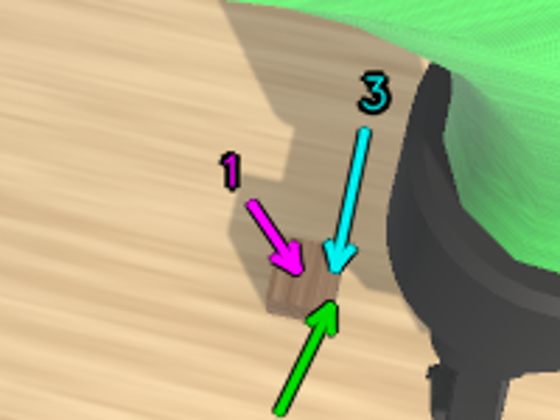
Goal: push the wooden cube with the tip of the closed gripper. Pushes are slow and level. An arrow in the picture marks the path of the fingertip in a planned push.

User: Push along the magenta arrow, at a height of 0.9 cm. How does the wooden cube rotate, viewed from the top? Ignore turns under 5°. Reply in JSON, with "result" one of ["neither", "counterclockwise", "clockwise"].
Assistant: {"result": "neither"}
